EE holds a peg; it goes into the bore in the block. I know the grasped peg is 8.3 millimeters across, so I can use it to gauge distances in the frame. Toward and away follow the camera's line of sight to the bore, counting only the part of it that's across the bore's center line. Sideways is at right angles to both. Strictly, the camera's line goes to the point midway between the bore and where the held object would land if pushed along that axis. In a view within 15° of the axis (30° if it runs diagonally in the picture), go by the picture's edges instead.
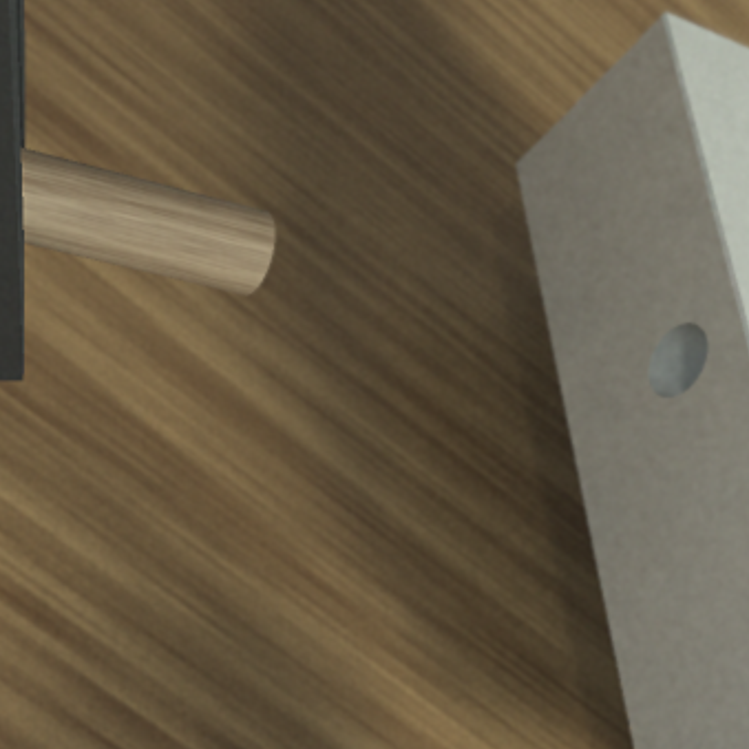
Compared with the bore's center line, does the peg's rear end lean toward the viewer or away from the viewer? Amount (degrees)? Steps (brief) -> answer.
Tip at [254, 253]
20 mm back along its center line: [73, 208]
If it were straight, that would be at [78, 200]
The difference has a component of 3.3 px away from the viewer
At about 3.63 px/mm, that's 3.3 / 3.63 = 0.9 mm
Its rear end leans asin(0.9 / 20) = 3° that way, so its tip points toward the viewer
=> 3 deg away
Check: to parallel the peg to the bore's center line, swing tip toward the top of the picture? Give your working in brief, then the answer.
Tip at [254, 253]
20 mm back along its center line: [73, 208]
If it were straight, that would be at [78, 200]
The difference has a component of 8.9 px toward the bottom of the picture
At about 11.04 px/mm, that's 8.9 / 11.04 = 0.8 mm
Its rear end leans asin(0.8 / 20) = 2° that way, so its tip points toward the top of the picture
=> No
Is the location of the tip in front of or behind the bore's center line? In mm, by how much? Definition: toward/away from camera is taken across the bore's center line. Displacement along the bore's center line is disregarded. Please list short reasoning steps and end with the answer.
Tip at [254, 253], bore at [677, 360]
Gap along the axis ≈ 59.7 mm
Pushed straight in, it lands at [681, 381]
Its miss has a component of 12.0 px toward the viewer
Scale that way ≈ 5.97 px/mm
Offset = 12.0 / 5.97 = 2.0 mm
=> 2.0 mm in front
